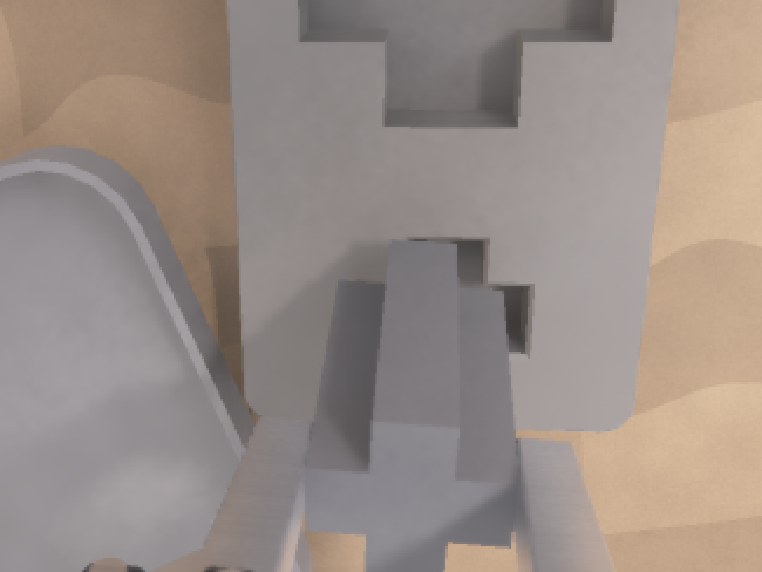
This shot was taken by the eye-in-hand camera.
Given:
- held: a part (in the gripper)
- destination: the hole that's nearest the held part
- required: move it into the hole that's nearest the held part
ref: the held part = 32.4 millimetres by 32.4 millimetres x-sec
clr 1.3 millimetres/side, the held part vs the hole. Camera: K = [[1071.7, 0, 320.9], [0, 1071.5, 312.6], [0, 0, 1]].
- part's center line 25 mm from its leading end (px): [414, 385]
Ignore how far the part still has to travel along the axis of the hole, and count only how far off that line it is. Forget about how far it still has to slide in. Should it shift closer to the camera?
No
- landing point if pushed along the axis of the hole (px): [419, 289]
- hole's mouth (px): [444, 319]
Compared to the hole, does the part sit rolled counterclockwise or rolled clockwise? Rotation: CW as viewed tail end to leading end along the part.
clockwise
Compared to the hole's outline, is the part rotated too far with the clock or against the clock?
with
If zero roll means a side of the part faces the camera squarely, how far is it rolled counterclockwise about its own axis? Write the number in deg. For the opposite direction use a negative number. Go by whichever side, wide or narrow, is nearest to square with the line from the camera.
-1
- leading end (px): [418, 313]
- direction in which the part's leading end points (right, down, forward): [0.10, -0.52, 0.85]
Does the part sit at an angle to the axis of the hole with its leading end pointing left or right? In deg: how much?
0 deg
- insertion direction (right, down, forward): [0.10, -0.39, 0.92]
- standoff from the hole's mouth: 13 mm
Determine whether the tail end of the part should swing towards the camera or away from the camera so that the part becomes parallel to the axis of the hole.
towards
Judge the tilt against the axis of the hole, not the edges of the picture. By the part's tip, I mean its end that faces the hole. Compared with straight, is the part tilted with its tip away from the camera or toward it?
It's tilted with its tip toward the camera.
